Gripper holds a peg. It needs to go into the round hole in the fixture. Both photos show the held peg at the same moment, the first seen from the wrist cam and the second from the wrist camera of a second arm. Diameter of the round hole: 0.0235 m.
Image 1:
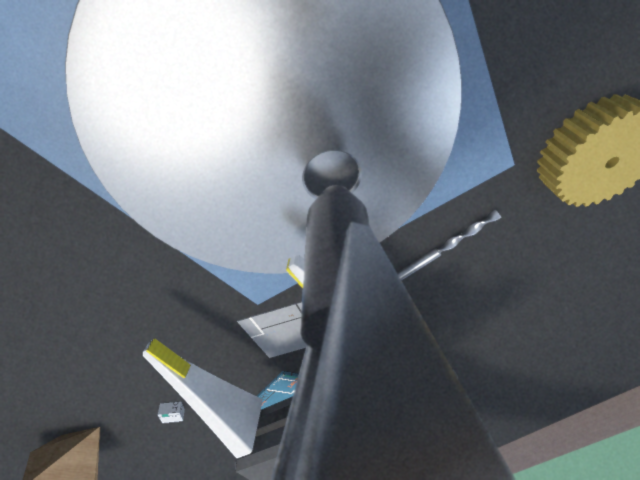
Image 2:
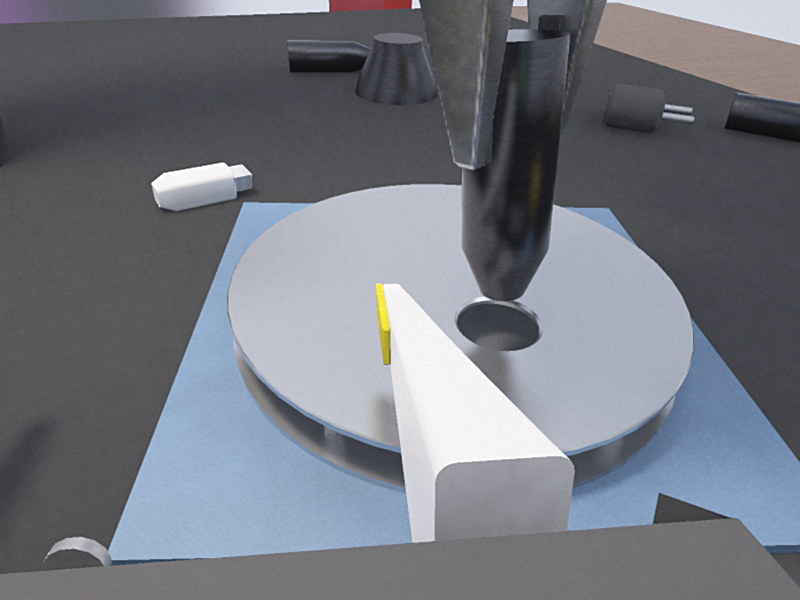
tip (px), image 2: (502, 290)
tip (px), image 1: (336, 198)
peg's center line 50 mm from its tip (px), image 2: (512, 97)
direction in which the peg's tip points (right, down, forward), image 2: [0.04, 0.86, 0.51]

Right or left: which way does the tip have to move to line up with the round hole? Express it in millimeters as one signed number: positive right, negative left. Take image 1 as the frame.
0.5

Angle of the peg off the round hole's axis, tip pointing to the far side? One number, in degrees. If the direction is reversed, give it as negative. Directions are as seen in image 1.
4

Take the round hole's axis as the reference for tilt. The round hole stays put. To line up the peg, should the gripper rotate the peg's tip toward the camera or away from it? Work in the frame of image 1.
Rotate the tip 4° toward the camera.
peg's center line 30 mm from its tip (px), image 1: (339, 248)
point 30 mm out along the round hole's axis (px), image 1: (344, 223)

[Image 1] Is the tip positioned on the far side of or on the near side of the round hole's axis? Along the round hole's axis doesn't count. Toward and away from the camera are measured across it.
far side

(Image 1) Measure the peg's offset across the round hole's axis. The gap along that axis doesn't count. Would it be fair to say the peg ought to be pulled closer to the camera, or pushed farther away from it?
pulled
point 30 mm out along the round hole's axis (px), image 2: (515, 229)
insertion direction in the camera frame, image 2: [-0.04, 0.81, 0.59]
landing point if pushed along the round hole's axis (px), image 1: (331, 181)
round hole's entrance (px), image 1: (332, 177)
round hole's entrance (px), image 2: (498, 322)

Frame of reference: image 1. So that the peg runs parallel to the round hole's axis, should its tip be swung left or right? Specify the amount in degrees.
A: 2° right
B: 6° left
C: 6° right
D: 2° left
B
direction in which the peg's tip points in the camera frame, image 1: [-0.01, -0.65, 0.76]
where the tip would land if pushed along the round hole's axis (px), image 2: (495, 325)

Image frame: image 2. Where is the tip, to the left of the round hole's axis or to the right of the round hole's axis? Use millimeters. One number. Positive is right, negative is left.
-0.6

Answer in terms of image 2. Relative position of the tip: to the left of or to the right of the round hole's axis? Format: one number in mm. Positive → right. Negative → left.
-0.6

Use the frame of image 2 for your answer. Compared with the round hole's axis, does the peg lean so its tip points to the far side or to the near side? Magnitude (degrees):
near side, 4°

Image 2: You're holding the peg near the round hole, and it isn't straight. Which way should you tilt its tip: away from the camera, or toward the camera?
away
